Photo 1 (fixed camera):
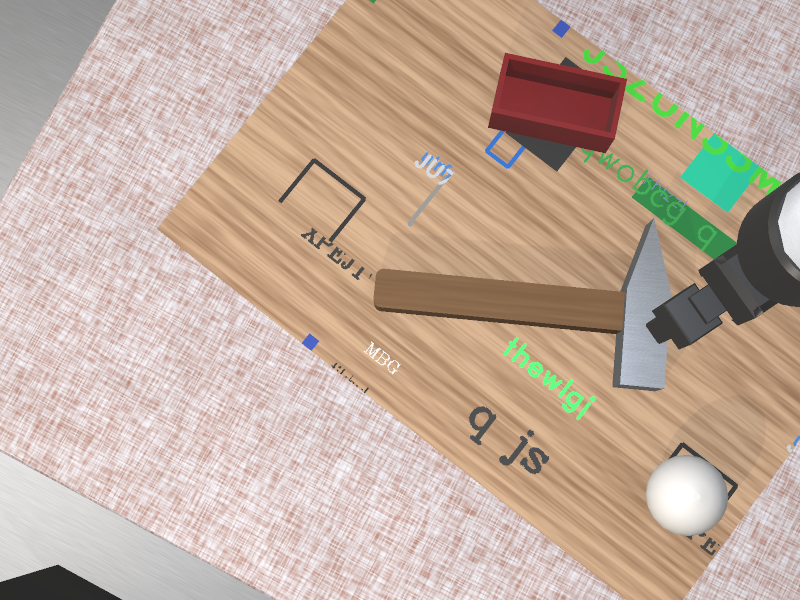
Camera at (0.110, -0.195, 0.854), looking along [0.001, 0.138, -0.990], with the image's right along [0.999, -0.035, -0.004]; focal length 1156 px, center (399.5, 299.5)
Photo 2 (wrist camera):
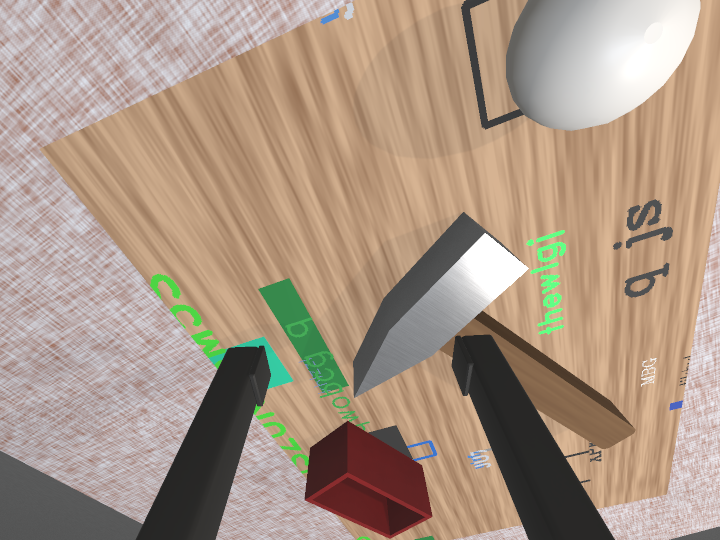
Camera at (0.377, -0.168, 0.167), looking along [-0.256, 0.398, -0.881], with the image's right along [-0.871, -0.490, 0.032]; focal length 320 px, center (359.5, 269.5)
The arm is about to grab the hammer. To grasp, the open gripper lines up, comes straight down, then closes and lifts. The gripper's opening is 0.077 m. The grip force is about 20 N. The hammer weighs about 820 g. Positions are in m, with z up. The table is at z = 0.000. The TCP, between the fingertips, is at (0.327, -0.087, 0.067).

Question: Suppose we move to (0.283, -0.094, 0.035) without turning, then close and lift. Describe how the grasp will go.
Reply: The fingers miss it, and close on air.
